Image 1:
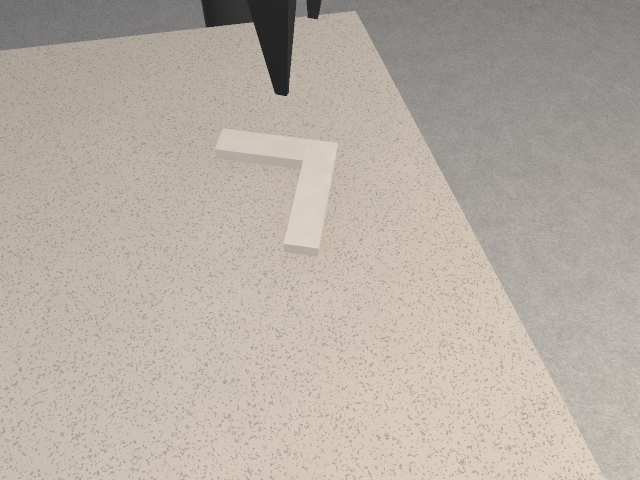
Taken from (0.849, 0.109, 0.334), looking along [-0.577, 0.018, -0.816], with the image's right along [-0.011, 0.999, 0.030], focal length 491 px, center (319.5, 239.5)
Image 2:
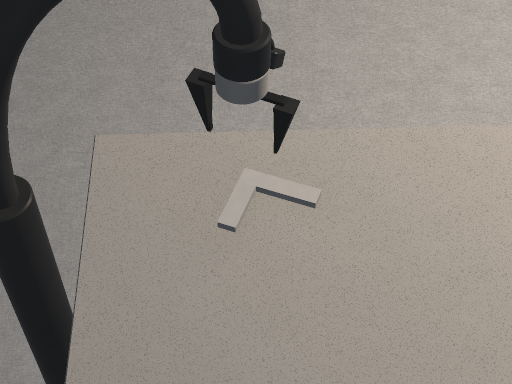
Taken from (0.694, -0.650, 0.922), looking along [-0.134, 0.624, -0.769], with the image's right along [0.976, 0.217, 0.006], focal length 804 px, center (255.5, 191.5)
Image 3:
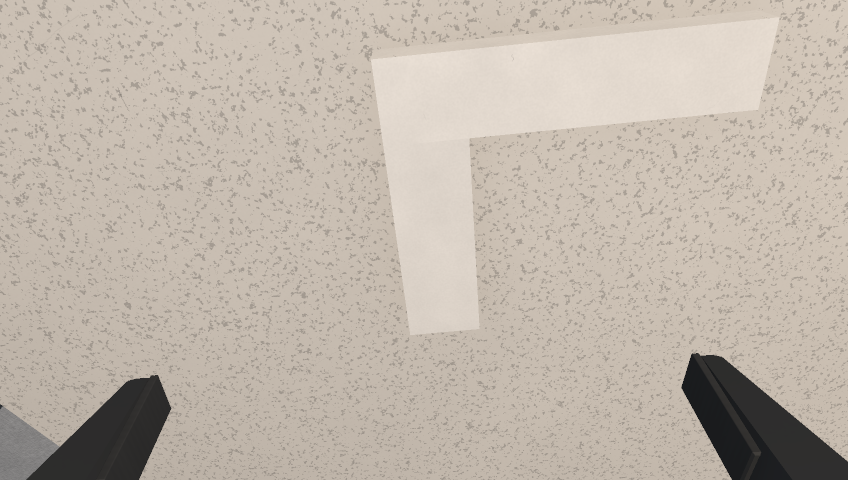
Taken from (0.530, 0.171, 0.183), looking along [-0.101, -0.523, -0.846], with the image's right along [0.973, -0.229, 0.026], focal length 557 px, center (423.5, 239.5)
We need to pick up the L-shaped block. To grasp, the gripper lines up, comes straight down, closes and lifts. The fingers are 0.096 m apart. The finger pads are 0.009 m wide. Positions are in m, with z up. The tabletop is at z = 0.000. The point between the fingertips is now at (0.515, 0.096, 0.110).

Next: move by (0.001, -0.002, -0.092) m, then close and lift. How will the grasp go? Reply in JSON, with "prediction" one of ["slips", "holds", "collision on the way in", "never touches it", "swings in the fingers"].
{"prediction": "never touches it"}

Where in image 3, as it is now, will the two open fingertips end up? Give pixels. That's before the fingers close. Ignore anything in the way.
(273, 180) and (568, 168)

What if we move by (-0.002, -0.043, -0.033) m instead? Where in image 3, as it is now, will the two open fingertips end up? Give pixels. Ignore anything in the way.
(277, 406) and (625, 392)
